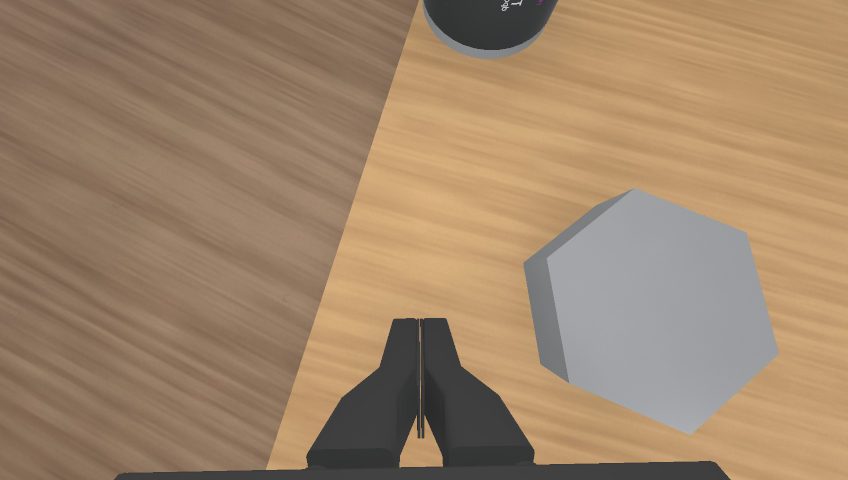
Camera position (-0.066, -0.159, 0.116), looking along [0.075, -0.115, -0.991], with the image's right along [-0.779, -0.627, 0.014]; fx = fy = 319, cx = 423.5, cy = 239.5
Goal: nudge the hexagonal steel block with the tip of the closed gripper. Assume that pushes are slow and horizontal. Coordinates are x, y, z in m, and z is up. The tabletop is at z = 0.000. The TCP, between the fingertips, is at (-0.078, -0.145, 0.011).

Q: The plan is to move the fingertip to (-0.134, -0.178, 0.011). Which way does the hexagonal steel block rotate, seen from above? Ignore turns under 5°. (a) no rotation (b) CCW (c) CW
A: b
